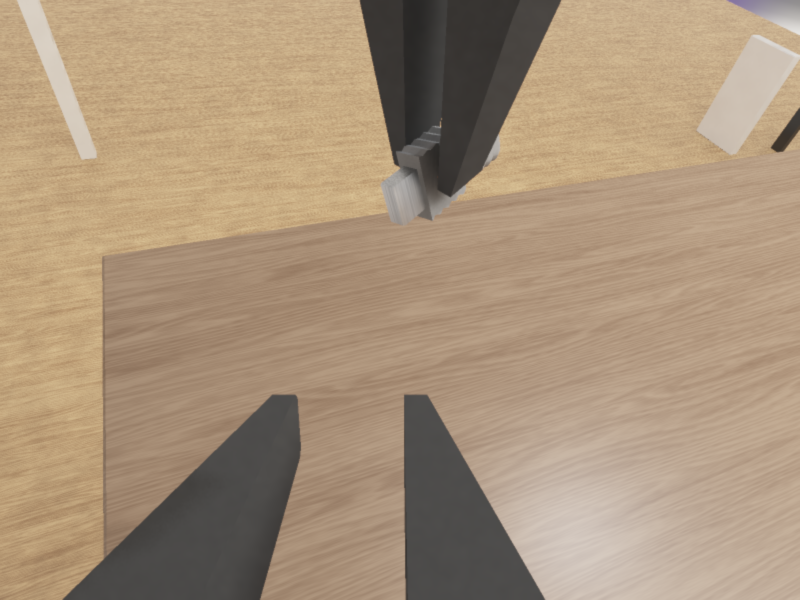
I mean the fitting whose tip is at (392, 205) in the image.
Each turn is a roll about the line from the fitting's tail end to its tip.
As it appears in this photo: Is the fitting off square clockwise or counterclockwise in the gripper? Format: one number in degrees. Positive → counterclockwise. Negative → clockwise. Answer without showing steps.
18

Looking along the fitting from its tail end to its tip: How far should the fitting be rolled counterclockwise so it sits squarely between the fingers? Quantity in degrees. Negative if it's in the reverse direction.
18

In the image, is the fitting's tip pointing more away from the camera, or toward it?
Toward

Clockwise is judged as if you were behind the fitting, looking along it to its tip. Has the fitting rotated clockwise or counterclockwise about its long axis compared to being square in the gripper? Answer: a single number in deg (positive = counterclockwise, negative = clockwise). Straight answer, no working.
-18

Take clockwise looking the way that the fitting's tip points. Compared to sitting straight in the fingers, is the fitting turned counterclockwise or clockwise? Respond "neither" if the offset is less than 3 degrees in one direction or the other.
Clockwise
